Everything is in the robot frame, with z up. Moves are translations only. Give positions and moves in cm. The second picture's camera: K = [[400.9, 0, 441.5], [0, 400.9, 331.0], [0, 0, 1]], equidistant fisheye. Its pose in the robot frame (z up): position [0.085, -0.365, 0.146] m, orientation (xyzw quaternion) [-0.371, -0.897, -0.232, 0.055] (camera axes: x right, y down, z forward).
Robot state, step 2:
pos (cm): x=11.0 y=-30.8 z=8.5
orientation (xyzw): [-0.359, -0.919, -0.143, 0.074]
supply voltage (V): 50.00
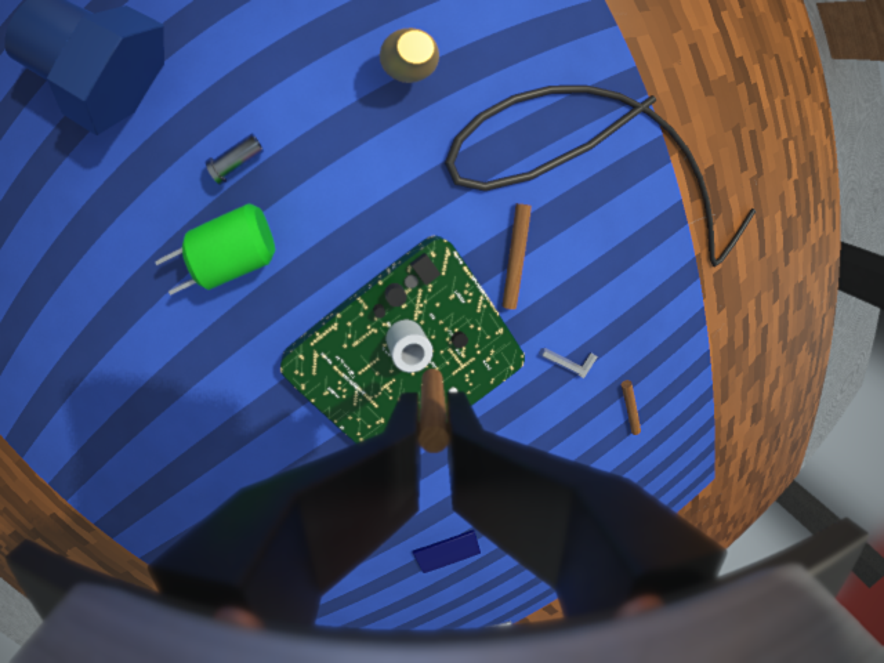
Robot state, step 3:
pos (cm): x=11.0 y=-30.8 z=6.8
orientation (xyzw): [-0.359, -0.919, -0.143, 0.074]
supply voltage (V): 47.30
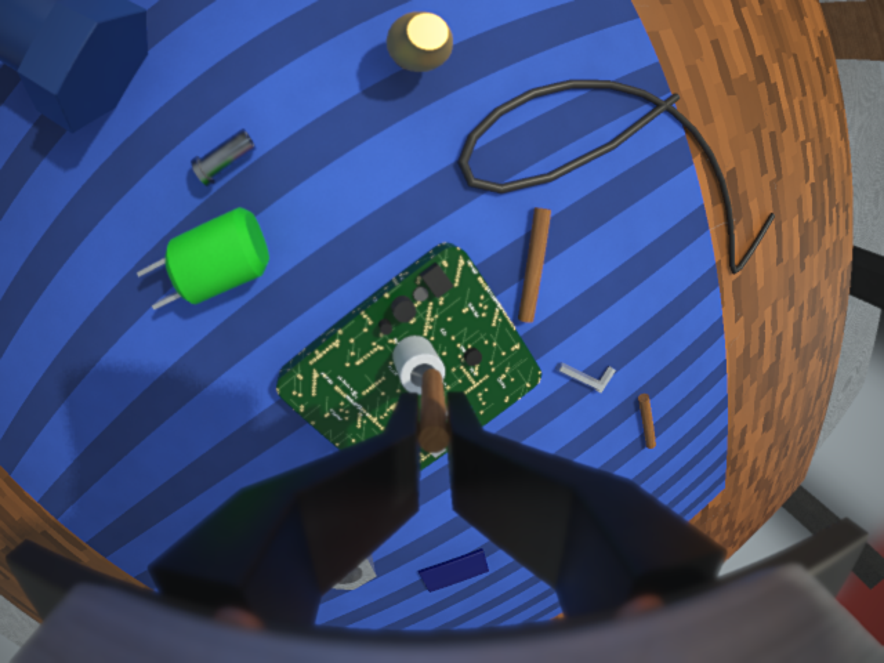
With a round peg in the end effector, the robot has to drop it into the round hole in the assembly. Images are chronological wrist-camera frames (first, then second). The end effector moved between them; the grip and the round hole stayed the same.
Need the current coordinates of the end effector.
x=11.0 y=-30.8 z=6.8

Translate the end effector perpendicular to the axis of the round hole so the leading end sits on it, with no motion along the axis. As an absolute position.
x=11.2 y=-31.0 z=6.8

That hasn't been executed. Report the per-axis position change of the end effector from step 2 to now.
x=0.0 y=0.0 z=-1.7

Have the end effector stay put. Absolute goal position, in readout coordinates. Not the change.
x=11.0 y=-30.8 z=6.8
